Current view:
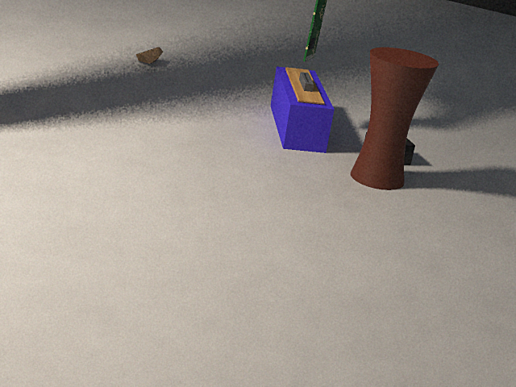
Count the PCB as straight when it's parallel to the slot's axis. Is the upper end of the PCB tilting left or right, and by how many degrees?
Right, 2.6 degrees
